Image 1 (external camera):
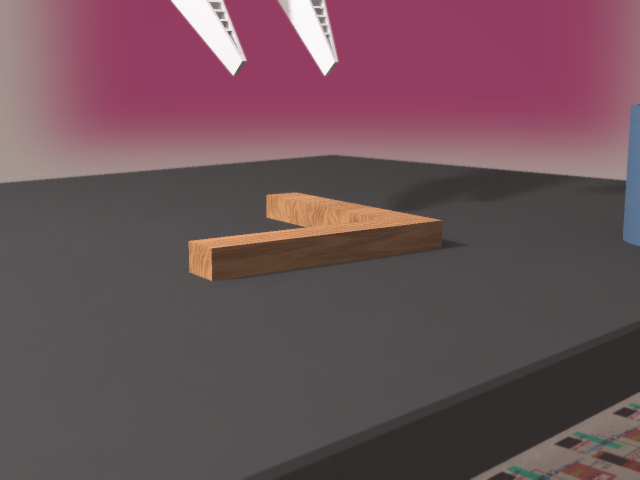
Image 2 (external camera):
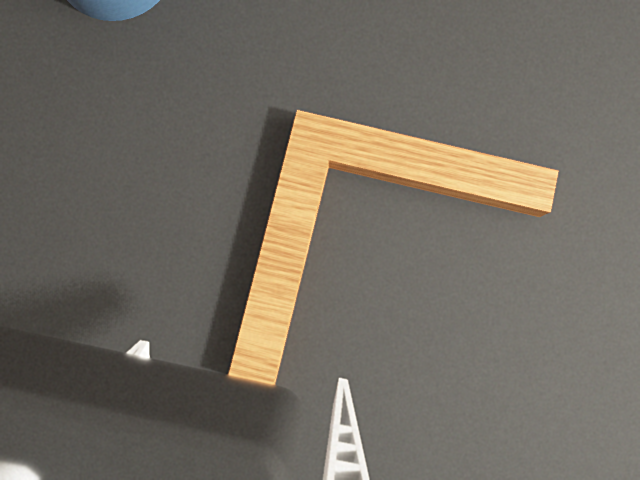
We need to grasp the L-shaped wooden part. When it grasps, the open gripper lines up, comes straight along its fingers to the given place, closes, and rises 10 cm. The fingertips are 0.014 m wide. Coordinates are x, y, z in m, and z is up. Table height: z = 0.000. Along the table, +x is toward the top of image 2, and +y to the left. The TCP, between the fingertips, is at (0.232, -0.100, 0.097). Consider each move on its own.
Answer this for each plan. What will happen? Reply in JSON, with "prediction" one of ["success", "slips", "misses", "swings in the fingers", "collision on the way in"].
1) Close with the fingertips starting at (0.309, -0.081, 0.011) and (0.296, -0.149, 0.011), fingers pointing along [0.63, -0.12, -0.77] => {"prediction": "success"}
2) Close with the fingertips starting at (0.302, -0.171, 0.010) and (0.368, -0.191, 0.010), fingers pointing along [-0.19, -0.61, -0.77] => {"prediction": "success"}
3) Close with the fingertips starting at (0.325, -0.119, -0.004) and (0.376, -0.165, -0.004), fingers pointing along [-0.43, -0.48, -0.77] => {"prediction": "collision on the way in"}
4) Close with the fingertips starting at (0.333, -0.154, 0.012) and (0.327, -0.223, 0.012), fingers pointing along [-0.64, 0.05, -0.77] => {"prediction": "collision on the way in"}
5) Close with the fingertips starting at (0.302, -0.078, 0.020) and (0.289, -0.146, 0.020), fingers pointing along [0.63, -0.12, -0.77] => {"prediction": "misses"}
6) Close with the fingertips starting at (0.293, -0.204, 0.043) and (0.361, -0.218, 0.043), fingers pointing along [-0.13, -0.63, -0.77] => {"prediction": "misses"}
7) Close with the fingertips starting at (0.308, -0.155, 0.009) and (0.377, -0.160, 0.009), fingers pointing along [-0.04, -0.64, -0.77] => {"prediction": "success"}
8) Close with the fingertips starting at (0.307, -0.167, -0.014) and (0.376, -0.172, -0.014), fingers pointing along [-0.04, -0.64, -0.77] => {"prediction": "collision on the way in"}
